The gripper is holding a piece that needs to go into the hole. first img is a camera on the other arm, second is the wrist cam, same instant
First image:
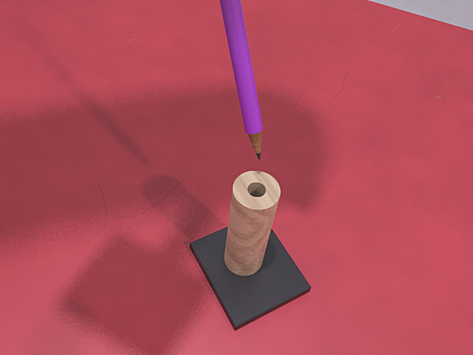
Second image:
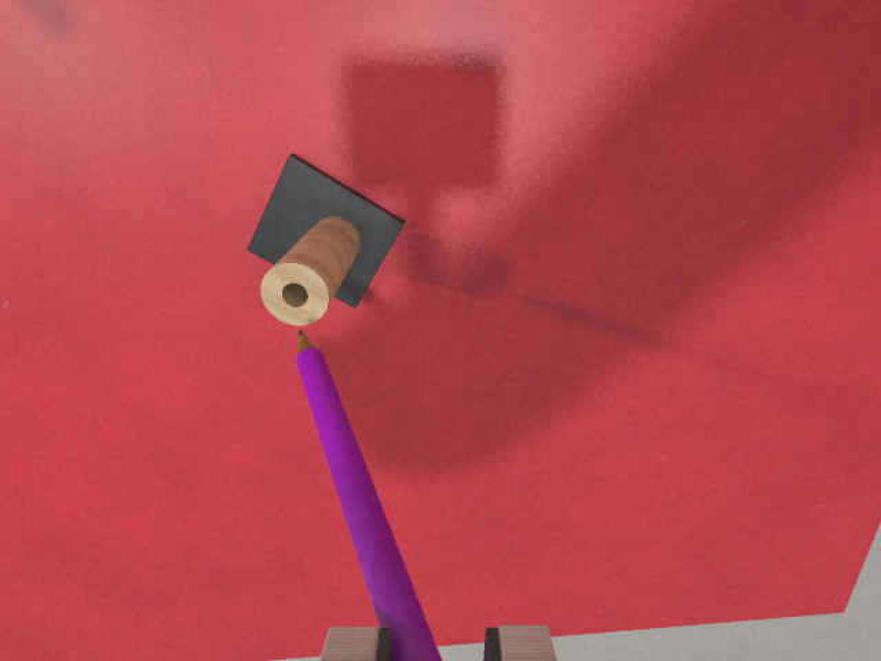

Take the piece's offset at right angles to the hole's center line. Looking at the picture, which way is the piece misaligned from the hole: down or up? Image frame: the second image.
Down
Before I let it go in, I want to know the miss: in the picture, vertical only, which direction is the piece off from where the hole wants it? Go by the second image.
Down
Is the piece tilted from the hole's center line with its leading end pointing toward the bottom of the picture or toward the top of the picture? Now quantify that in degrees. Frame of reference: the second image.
Up, 12°
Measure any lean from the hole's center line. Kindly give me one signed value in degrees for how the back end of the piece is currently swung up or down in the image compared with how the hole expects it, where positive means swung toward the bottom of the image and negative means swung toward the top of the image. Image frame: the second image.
+12°
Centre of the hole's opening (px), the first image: (256, 189)
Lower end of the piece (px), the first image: (259, 159)
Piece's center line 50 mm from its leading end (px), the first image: (237, 41)
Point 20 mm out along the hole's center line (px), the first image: (262, 160)
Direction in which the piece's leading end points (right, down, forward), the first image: [0.19, 0.85, 0.49]
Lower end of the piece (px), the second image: (299, 330)
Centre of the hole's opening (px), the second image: (295, 295)
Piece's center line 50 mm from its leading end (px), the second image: (345, 460)
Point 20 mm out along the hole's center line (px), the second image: (274, 322)
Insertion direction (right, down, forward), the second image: [-0.02, -0.44, 0.90]
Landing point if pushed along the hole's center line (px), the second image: (309, 314)
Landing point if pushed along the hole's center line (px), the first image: (256, 175)
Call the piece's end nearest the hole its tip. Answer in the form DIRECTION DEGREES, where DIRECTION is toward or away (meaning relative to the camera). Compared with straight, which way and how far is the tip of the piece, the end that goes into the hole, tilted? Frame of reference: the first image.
toward 20
